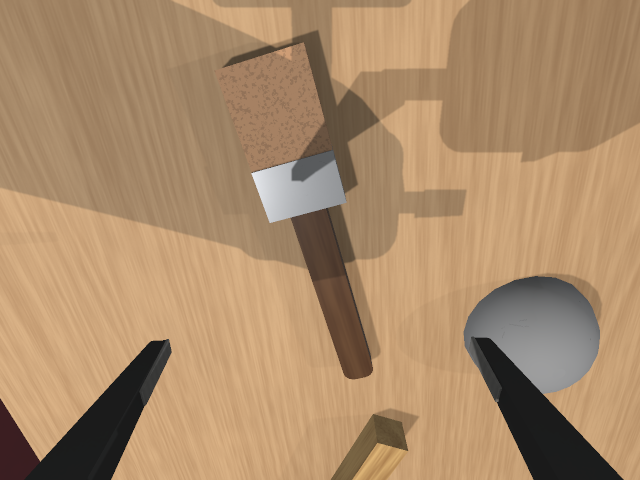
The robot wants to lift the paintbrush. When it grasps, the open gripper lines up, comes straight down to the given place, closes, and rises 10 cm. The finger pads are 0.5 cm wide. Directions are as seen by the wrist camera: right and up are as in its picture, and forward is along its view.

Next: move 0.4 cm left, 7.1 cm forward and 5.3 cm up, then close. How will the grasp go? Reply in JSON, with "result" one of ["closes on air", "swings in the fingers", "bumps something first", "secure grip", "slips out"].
{"result": "secure grip"}

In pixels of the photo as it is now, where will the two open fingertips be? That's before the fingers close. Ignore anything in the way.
[217, 199] and [405, 198]

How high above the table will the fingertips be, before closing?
0.6 cm
